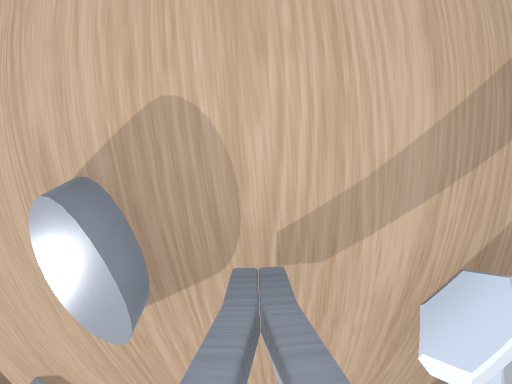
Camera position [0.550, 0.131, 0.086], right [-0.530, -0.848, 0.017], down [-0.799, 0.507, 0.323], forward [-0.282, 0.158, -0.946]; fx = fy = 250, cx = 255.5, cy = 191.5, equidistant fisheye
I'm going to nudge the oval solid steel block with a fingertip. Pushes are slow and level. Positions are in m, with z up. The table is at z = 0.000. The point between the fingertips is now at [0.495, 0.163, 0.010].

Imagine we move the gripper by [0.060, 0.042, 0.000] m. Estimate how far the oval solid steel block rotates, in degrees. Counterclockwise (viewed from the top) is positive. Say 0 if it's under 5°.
36

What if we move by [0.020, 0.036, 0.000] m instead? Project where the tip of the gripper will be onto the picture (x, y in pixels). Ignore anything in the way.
[158, 285]

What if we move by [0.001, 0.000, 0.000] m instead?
[257, 283]
